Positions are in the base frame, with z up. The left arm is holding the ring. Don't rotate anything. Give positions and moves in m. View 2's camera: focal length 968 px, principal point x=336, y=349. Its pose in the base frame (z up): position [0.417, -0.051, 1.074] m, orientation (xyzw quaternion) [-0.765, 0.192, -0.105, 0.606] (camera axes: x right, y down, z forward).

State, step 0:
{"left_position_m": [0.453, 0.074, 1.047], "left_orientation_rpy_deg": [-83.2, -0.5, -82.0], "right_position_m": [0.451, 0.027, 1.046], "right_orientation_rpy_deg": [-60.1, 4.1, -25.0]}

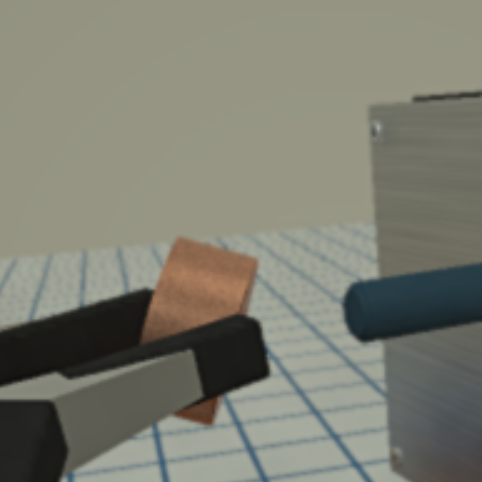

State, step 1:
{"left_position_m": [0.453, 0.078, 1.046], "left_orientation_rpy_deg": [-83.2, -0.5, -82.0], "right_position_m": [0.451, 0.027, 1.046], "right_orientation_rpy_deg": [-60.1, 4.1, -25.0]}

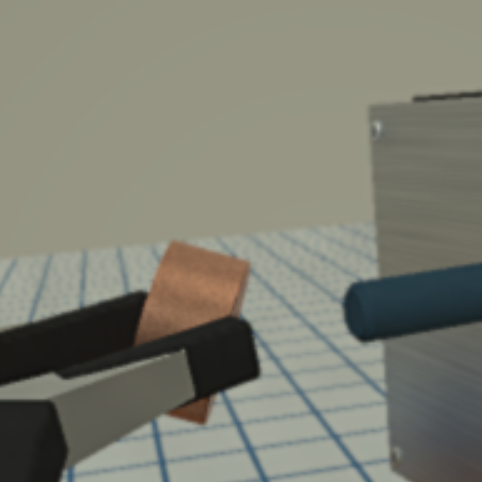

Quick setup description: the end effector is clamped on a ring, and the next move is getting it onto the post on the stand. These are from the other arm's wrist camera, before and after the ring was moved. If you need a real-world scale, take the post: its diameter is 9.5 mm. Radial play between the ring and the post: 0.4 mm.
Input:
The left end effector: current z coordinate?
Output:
1.046
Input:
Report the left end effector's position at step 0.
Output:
[0.453, 0.074, 1.047]
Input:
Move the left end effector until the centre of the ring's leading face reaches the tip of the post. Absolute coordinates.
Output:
[0.475, 0.082, 1.046]
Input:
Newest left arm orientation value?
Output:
[-83.2, -0.5, -82.0]
